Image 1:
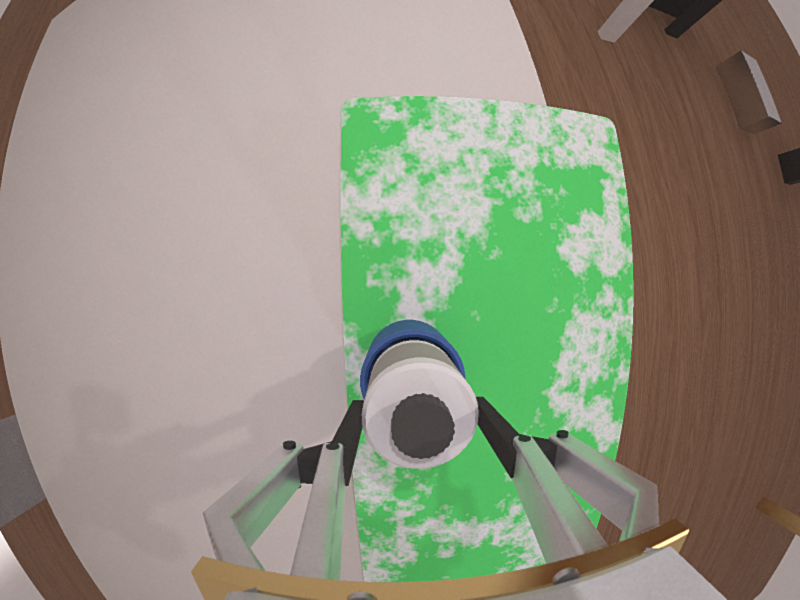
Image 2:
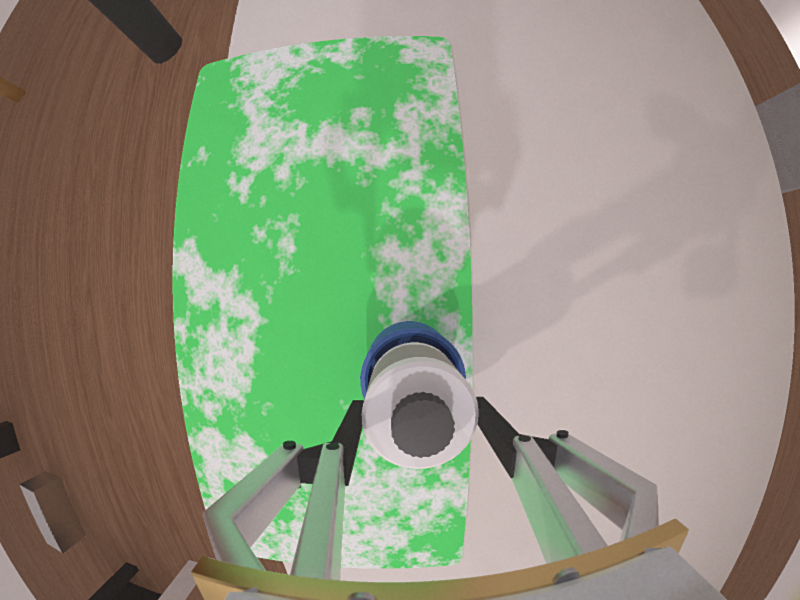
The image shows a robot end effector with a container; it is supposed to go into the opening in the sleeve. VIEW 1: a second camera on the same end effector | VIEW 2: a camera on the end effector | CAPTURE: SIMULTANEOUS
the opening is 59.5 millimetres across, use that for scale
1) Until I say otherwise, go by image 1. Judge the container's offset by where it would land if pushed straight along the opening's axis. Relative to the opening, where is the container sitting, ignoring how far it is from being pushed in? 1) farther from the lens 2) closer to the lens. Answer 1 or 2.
2

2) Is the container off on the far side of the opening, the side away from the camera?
No

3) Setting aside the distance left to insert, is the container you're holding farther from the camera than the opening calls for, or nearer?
Nearer
